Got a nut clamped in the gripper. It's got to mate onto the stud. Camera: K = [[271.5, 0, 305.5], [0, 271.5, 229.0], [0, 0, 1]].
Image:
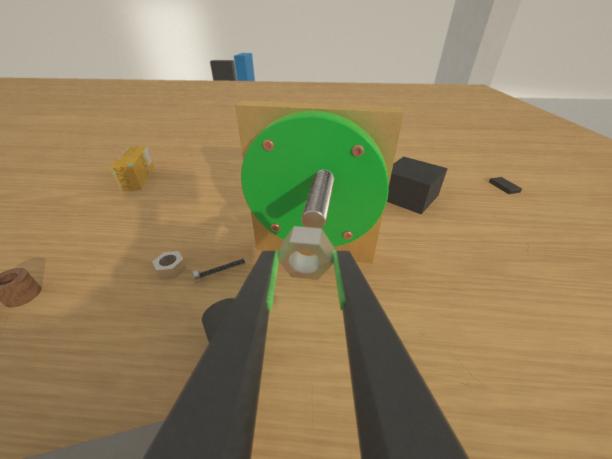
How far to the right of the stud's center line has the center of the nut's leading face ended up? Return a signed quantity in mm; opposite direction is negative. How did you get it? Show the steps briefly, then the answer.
Leading end at (307, 245), stud at (313, 221)
Gap along the axis ≈ 18.7 mm
Pushed straight on, it lands at (314, 219)
Its miss has a component of 0.7 px to the right
Scale that way ≈ 2.1 px/mm
Offset = 0.7 / 2.1 = 0.3 mm
Answer: 0.3
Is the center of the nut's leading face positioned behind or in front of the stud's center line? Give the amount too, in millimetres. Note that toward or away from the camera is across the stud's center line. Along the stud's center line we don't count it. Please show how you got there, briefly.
Leading end at (307, 245), stud at (313, 221)
Gap along the axis ≈ 18.7 mm
Pushed straight on, it lands at (314, 219)
Its miss has a component of 1.5 px toward the viewer
Scale that way ≈ 1.69 px/mm
Offset = 1.5 / 1.69 = 0.9 mm
Answer: 0.9 mm in front
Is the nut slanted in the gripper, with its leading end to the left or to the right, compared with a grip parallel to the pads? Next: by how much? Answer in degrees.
8° right
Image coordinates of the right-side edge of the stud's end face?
(325, 224)
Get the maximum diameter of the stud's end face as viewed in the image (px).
24
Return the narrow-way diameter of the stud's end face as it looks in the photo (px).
19
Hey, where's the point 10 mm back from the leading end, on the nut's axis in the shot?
(304, 261)
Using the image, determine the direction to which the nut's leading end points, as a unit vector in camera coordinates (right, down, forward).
[0.14, -0.60, 0.79]
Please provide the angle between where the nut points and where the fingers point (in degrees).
12
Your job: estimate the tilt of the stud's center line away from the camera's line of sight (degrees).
36
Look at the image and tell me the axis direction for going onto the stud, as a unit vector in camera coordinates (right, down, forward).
[0.17, -0.60, 0.78]
